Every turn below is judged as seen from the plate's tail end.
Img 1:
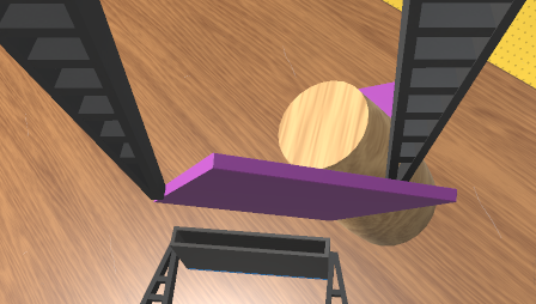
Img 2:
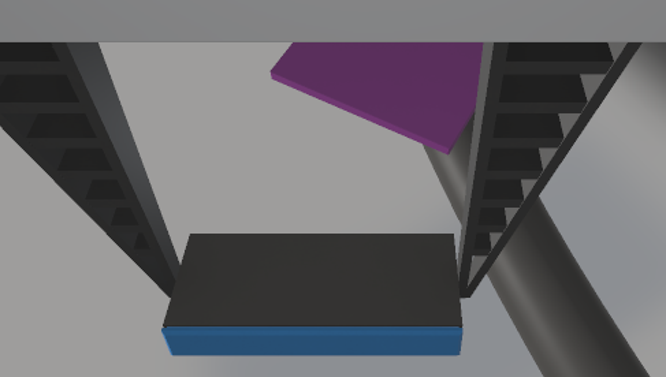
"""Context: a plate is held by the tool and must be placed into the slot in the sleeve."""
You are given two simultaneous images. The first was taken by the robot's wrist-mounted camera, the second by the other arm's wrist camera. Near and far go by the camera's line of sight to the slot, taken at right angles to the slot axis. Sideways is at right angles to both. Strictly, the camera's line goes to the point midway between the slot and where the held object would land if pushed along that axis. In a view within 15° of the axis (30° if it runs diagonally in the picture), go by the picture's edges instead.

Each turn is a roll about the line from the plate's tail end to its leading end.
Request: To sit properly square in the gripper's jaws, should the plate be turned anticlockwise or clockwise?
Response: Anticlockwise
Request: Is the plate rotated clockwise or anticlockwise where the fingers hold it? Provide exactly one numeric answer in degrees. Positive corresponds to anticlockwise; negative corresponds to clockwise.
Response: -3.9
